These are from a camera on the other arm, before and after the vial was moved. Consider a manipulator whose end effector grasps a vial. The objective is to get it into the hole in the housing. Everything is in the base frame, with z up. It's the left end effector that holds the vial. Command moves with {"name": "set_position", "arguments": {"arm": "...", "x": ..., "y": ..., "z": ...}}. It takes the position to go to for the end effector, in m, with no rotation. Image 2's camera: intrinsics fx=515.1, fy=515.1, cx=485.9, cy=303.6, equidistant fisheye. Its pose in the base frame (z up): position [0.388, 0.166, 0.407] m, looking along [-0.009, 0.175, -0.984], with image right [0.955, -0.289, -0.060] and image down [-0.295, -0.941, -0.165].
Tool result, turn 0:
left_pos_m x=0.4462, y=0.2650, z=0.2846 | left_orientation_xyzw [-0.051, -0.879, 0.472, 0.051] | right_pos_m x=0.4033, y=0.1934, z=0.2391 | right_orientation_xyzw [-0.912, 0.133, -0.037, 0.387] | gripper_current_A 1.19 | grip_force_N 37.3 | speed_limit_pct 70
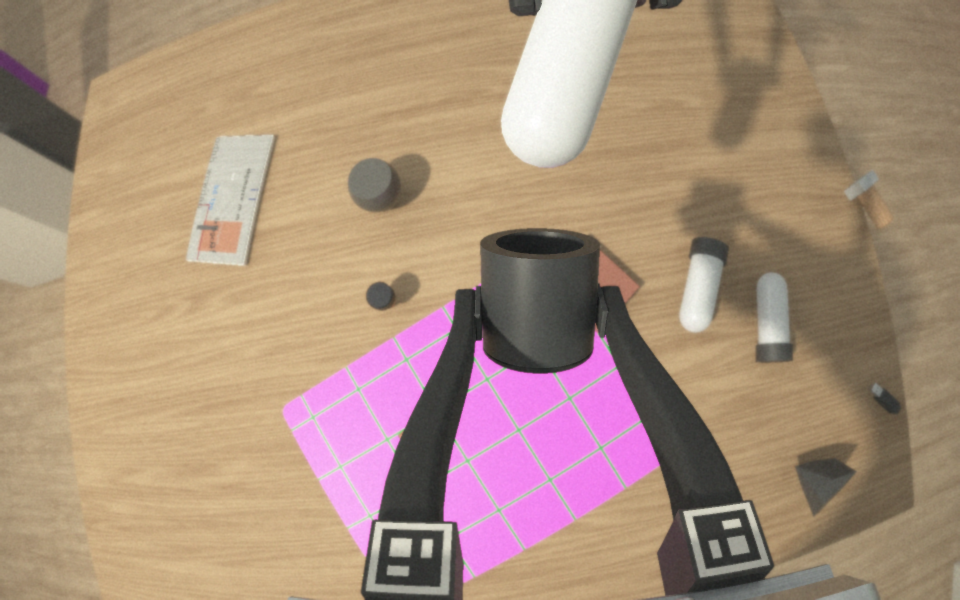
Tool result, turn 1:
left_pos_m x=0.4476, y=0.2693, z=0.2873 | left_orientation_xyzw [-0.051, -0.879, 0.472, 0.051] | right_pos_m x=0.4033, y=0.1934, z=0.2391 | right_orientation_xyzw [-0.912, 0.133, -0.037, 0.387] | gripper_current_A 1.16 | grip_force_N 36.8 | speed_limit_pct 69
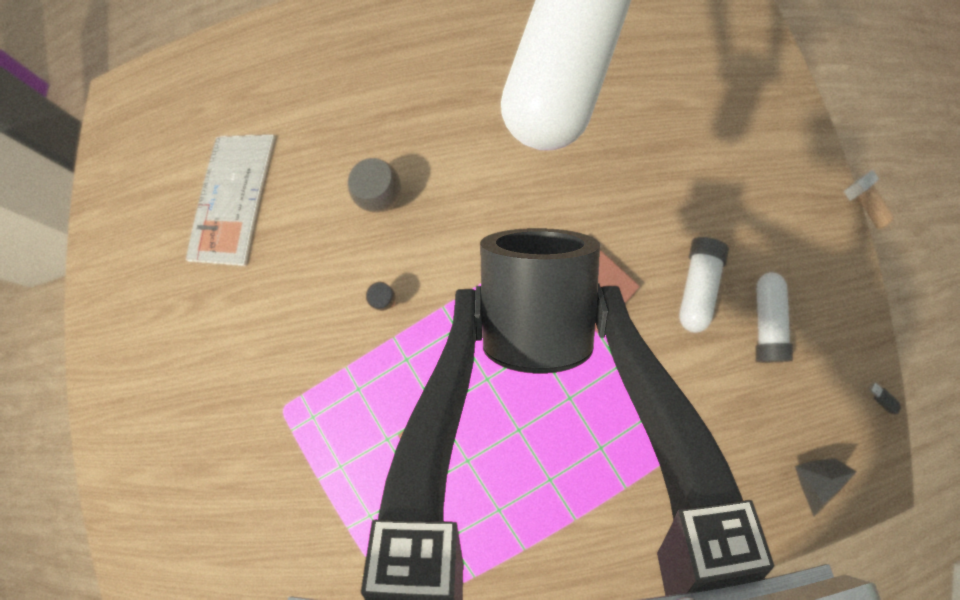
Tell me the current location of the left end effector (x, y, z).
x=0.4476, y=0.2693, z=0.2873
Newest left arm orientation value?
[-0.051, -0.879, 0.472, 0.051]
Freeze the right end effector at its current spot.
{"name": "set_position", "arguments": {"arm": "right", "x": 0.4033, "y": 0.1934, "z": 0.2391}}
